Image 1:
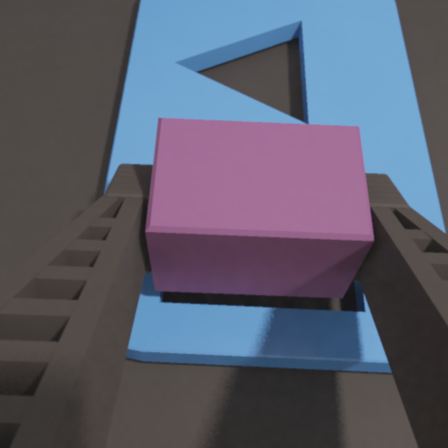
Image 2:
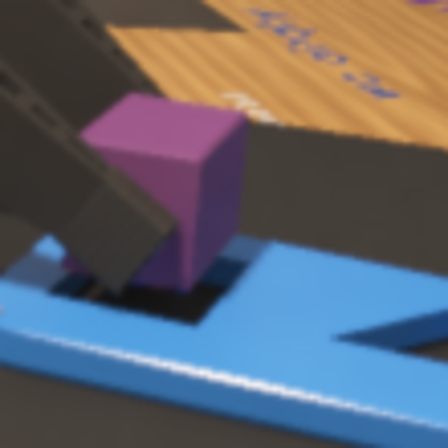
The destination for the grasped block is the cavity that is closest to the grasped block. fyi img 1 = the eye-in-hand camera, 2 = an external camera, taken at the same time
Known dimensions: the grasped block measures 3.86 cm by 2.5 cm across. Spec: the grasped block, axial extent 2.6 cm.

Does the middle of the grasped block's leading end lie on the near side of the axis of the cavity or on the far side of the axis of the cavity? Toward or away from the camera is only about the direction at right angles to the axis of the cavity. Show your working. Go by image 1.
Image 1: bottom at (248, 242), cavity at (262, 245)
Image 2: bottom at (151, 253), cavity at (152, 278)
Let g be the gap along the axis, d the offset away from image 1's camera, and s the offset to the right in image 1
s ≈ -3.1 mm
In image 1 it looks 0.2 mm out along the axis: 0.51 g + 0.86 d + 0.02 s = 0.2
In image 2 it looks 4.7 mm out along the axis: 0.95 g - 0.12 d - 0.3 s = 4.7
Solving: g = 3.7 mm, d = -1.9 mm
So: near side

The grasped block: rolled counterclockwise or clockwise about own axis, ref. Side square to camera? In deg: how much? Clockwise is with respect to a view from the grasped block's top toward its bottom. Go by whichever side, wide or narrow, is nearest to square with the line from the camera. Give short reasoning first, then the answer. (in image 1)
Across its bottom, its midline runs from (164, 239) to (333, 246)
Square to the camera, that would run from (165, 229) to (333, 256)
So it's rolled about 8° counterclockwise
So: counterclockwise, 8 degrees

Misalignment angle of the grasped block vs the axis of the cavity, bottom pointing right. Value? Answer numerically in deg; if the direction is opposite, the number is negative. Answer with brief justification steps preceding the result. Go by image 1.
Bottom at (248, 242)
20 mm back along its center line: (256, 192)
If it were straight, that would be at (256, 189)
The difference has a component of 1.2 px right
At about 5.31 px/mm, that's 1.2 / 5.31 = 0.2 mm
Its top leans asin(0.2 / 20) = 1° that way, so its bottom points left
So: -1

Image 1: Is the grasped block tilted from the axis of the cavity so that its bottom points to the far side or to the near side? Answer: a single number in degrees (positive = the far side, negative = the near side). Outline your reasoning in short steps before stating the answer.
If it were straight, the grasped block would be seen about 31° from end-on
It's seen about 28° from end-on
Its top leans 31 - 28 = 3° to the near side, so its bottom points to the far side
So: 3
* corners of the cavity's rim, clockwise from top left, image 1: (171, 187), (352, 196), (365, 312), (159, 302)
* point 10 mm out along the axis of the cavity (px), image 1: (266, 222)
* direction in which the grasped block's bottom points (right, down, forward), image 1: [-0.03, 0.53, 0.85]
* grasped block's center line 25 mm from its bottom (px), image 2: (163, 130)
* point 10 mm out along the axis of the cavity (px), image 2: (158, 229)
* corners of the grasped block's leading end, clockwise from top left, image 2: (66, 271), (120, 218), (231, 237), (185, 291)
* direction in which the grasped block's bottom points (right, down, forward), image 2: [-0.10, 0.95, 0.30]
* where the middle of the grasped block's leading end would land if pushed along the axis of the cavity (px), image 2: (149, 271)
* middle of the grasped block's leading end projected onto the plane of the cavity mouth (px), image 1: (247, 251)
